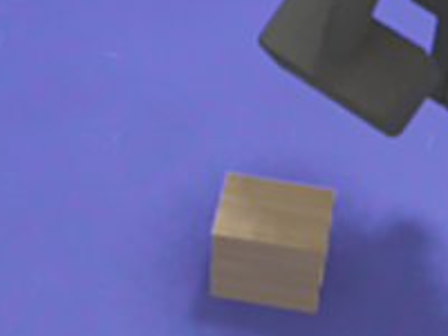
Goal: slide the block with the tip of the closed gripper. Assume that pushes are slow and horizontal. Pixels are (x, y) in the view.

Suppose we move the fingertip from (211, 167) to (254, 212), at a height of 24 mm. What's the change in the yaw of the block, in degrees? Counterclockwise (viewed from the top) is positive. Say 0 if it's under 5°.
7
